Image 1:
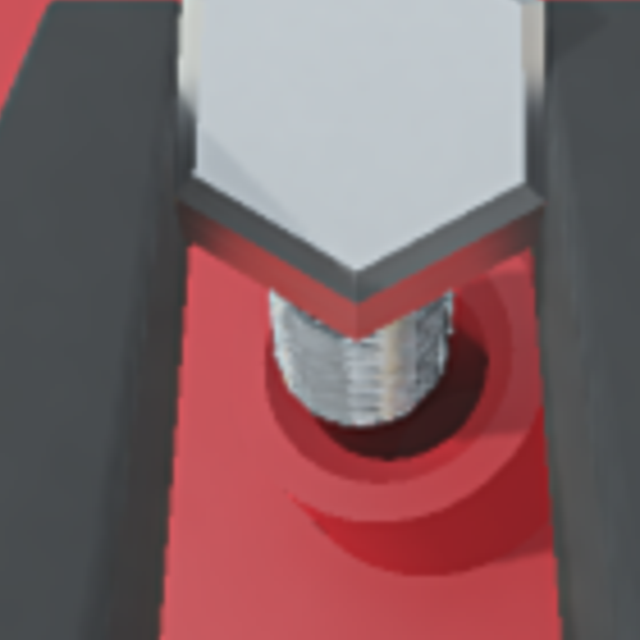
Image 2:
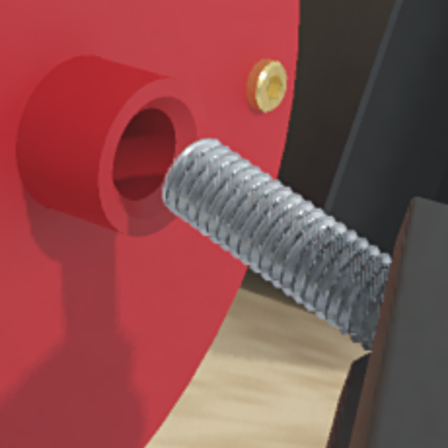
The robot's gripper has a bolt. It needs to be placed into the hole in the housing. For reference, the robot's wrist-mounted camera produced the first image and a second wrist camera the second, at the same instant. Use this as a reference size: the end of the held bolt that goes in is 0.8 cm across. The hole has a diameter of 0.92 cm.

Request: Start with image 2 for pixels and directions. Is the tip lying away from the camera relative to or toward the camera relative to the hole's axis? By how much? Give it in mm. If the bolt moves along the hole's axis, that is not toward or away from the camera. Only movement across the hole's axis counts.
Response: Toward, 0.8 mm
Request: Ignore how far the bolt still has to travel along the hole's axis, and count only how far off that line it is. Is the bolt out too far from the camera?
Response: No
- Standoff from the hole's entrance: 4.9 mm
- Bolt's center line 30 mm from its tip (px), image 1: (360, 130)
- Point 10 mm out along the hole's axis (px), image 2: (241, 184)
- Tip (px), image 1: (360, 342)
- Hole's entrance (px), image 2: (156, 158)
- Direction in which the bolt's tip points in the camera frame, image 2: [-0.79, -0.50, 0.36]
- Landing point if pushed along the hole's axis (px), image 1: (385, 375)
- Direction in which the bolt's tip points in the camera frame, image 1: [0.00, 0.44, 0.90]
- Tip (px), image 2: (190, 173)
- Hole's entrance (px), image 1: (387, 356)
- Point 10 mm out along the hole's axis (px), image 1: (333, 284)
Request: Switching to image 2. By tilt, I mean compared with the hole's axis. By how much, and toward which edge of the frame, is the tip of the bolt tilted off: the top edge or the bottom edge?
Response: 15° toward the top edge
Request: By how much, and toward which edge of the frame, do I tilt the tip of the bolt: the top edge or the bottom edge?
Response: 15° toward the bottom edge
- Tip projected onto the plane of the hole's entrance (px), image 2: (150, 160)
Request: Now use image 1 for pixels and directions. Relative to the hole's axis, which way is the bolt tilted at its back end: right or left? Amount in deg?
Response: Right, 14 deg
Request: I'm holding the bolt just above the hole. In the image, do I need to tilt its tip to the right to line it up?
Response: Yes
